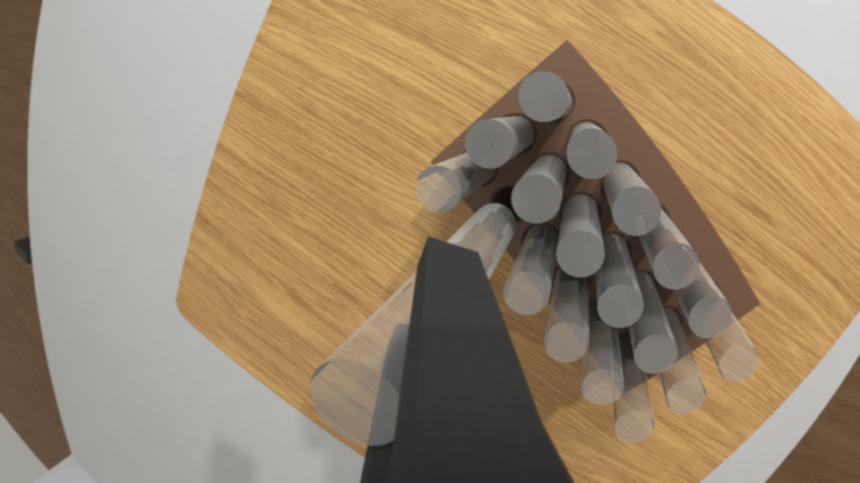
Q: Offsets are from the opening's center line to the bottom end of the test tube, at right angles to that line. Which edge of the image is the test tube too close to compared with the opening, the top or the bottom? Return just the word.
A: top
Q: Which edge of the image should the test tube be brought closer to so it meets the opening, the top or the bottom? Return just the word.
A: bottom
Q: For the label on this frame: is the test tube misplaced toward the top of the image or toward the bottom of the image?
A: Top
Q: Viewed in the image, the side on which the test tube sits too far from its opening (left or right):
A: Right
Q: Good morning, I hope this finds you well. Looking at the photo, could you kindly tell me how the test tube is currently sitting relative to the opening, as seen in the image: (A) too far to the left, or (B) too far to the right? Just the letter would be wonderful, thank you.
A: B
